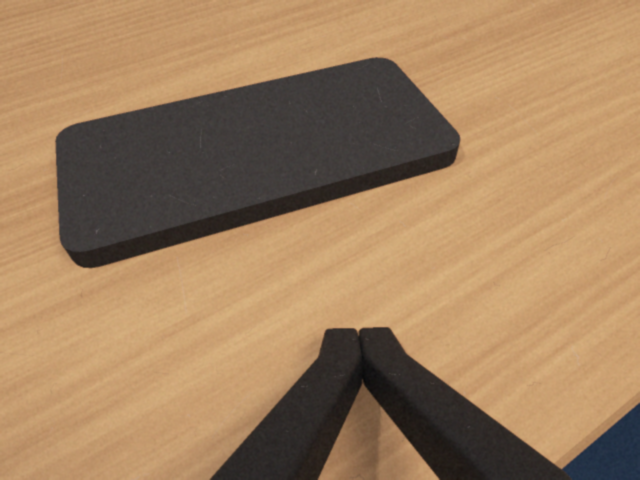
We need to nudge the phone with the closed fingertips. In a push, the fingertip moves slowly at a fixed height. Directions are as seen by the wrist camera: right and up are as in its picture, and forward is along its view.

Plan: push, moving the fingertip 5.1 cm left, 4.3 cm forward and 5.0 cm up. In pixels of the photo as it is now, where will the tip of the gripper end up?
(214, 185)

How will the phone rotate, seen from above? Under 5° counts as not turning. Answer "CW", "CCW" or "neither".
CW

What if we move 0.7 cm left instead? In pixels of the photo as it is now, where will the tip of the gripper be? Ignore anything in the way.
(334, 343)
